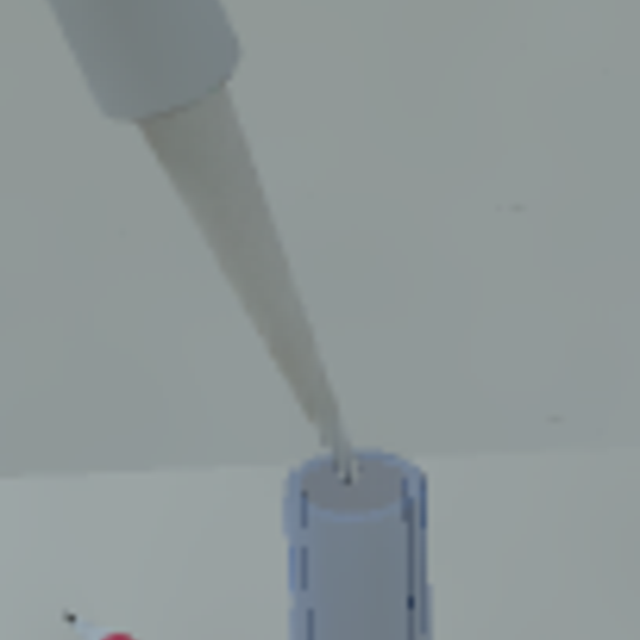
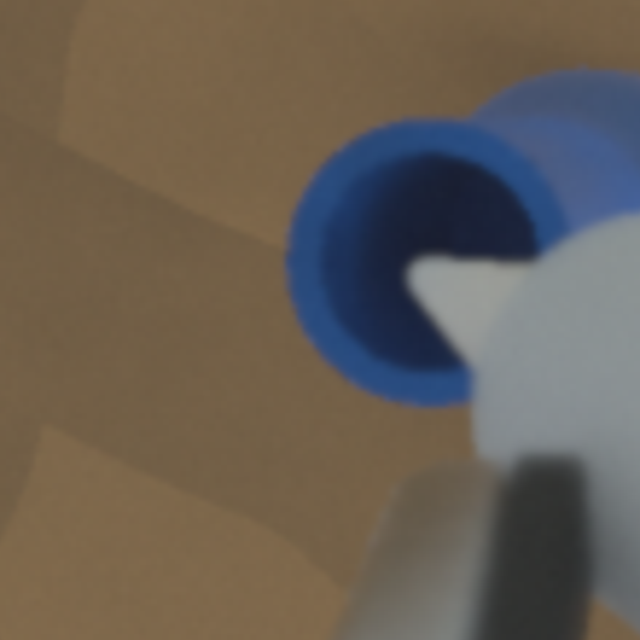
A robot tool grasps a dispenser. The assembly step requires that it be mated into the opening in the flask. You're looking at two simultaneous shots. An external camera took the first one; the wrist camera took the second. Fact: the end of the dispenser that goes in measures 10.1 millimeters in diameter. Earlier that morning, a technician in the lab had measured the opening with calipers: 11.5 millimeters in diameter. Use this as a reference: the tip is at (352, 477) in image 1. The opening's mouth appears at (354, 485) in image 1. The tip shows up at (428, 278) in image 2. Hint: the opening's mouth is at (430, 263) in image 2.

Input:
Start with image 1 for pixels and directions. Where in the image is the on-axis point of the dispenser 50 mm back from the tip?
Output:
(171, 82)
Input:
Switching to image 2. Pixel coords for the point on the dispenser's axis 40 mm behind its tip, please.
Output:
(602, 371)
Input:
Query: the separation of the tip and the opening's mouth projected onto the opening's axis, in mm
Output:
0.5 mm
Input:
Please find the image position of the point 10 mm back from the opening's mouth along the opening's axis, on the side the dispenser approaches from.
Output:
(401, 270)
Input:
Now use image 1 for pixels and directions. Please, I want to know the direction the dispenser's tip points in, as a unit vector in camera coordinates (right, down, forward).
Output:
[0.36, 0.78, 0.51]
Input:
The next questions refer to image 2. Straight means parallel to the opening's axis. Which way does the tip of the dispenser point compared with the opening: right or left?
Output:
Left
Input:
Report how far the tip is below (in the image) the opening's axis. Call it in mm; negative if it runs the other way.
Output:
+0.8
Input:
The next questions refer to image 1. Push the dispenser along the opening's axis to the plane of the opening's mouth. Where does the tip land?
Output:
(352, 481)
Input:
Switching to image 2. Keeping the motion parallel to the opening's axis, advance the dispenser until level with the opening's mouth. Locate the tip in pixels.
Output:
(429, 277)
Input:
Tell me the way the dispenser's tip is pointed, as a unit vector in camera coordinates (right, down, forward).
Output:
[-0.32, -0.14, 0.94]
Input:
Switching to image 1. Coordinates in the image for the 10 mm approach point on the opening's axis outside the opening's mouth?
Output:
(351, 403)
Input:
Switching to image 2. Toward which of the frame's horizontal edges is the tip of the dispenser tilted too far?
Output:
Toward the top edge
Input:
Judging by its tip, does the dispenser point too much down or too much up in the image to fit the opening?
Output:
up
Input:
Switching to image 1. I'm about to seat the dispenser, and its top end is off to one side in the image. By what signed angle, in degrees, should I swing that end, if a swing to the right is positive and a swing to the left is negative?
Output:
19°
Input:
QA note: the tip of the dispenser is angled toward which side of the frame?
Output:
Right
